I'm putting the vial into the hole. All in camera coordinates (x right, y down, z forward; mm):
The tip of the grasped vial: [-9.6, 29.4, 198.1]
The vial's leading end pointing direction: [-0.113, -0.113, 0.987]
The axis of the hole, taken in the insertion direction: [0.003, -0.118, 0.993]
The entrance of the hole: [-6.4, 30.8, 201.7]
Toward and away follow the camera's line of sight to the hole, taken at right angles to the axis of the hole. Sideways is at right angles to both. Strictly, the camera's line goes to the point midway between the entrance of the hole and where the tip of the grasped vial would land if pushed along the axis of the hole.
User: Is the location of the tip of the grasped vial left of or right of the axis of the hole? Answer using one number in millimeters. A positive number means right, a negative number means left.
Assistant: -3

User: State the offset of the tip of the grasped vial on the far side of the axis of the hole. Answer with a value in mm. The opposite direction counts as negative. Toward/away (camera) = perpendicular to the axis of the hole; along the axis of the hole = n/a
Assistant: -1

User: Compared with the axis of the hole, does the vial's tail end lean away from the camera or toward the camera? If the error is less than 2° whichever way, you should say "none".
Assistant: none

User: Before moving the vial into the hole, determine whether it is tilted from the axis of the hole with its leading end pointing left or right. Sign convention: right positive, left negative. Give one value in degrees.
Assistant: -6.6
